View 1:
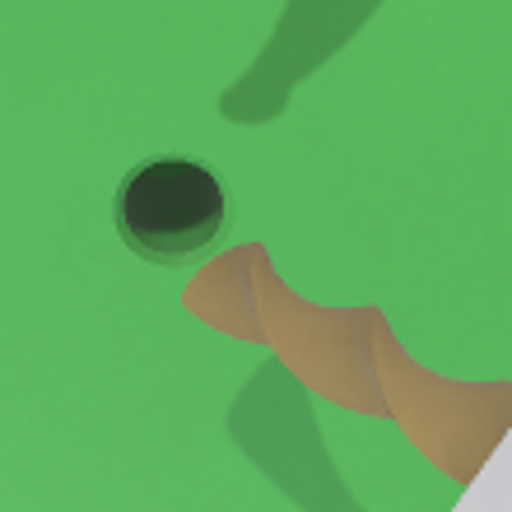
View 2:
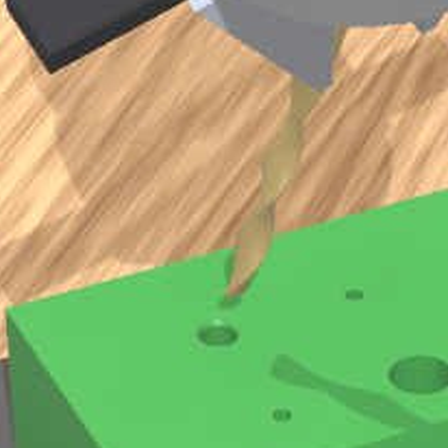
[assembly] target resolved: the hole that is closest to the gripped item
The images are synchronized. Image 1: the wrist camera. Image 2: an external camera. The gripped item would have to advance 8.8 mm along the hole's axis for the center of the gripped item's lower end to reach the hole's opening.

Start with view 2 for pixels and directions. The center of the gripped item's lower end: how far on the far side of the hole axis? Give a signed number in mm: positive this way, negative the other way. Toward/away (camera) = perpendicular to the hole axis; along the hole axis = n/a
-0.7
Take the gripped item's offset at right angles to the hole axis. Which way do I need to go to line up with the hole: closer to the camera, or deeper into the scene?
Deeper into the scene.
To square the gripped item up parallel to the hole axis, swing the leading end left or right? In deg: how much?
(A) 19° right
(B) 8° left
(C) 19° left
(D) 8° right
A
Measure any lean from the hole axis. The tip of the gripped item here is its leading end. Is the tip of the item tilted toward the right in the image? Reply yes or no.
no
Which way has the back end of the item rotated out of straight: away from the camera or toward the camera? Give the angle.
Away from the camera, 9°
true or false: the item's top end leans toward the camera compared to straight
false
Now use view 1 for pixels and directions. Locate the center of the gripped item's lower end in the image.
x=221, y=276
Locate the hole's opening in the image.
x=174, y=210
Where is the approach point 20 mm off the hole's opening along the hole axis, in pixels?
x=190, y=306
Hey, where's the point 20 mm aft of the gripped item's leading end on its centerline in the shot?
x=379, y=368
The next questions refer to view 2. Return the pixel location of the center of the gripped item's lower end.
x=235, y=291
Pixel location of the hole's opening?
x=218, y=333
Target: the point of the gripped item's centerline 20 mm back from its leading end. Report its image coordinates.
x=273, y=183
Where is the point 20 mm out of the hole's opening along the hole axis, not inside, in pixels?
x=215, y=231
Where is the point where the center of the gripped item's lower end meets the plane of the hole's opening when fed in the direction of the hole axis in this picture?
x=236, y=335
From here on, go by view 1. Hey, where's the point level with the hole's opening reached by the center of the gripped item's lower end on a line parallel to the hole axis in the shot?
x=213, y=235
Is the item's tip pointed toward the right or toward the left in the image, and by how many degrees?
Toward the left, 21°
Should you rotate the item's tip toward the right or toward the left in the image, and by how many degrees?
Toward the right, 21°
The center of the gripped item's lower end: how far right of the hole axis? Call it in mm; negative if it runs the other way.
2.1
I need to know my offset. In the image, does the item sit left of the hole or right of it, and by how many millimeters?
Right of it, 2.1 mm
